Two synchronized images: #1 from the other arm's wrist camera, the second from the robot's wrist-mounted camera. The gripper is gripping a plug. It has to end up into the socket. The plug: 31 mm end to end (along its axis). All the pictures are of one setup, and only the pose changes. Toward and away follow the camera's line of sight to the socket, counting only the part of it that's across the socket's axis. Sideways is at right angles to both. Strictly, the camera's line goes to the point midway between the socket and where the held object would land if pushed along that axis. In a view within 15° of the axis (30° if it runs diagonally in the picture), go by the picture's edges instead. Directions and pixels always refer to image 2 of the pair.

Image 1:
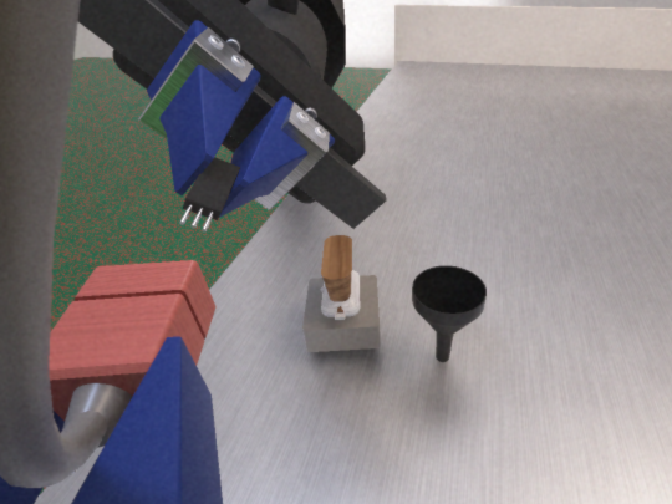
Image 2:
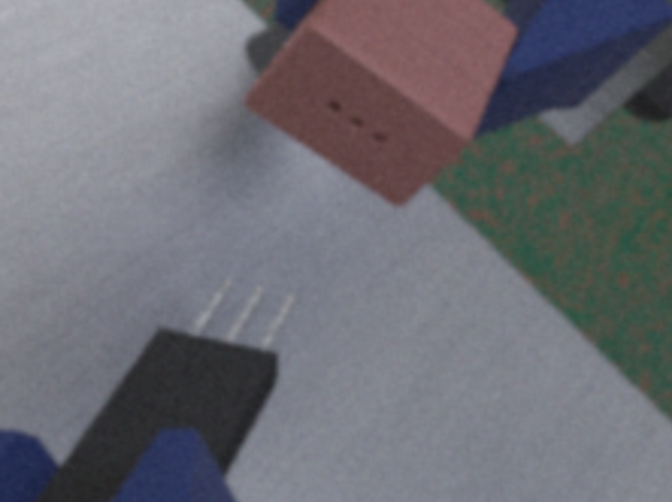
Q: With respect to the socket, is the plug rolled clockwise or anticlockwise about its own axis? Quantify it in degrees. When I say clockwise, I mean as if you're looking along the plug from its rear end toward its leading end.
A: Anticlockwise, 29°
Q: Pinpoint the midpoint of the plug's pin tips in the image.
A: (260, 290)

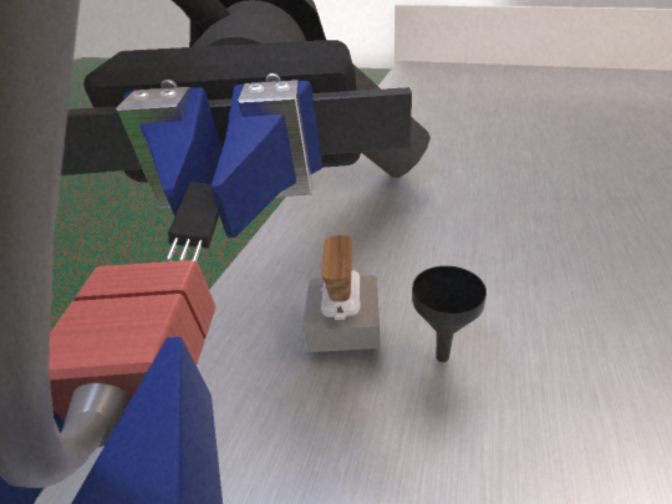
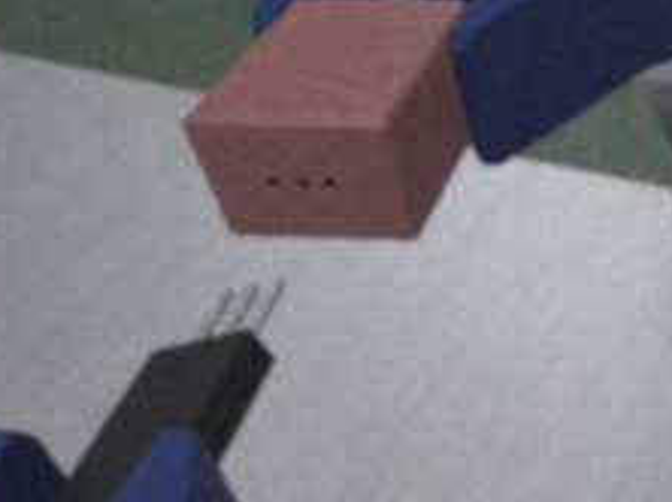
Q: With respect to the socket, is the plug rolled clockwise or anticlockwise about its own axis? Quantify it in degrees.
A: Anticlockwise, 16°
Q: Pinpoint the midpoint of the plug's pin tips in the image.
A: (254, 288)

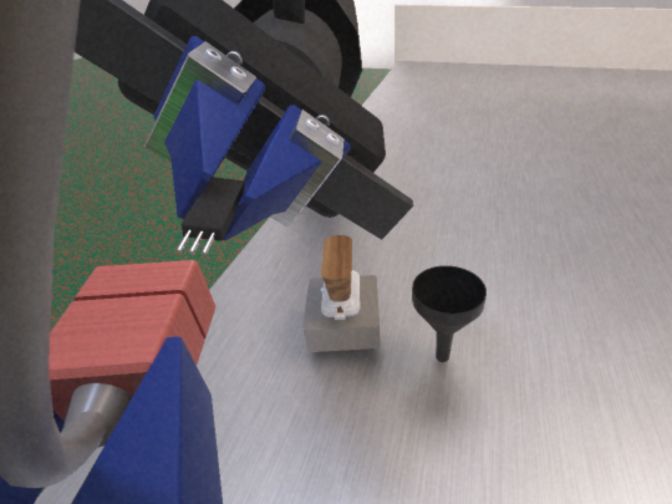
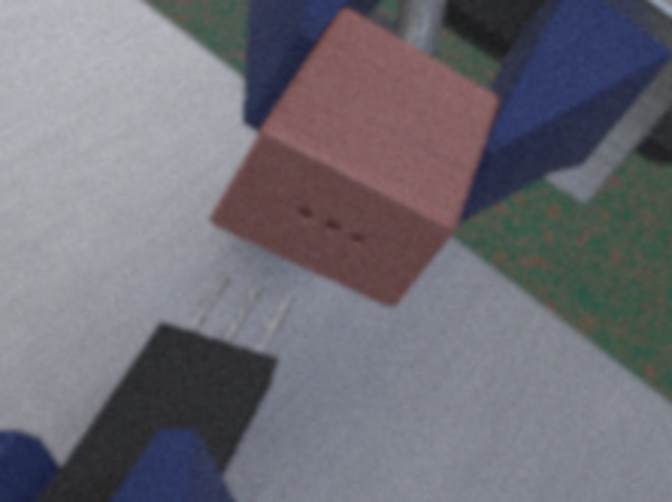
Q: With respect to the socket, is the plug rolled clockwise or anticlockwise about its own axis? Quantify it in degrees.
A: Anticlockwise, 12°
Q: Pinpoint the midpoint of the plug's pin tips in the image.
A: (256, 288)

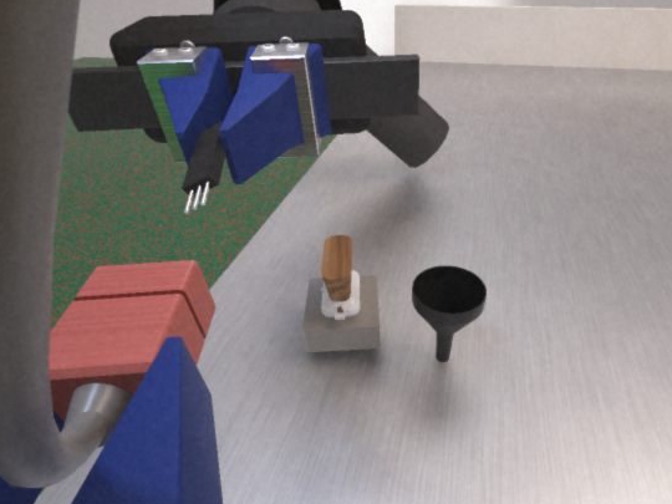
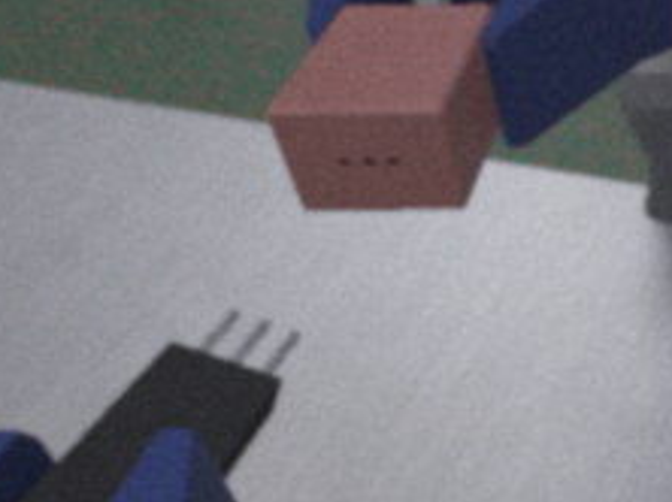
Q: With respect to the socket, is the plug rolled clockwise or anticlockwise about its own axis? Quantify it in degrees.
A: Clockwise, 25°
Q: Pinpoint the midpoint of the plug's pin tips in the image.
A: (265, 324)
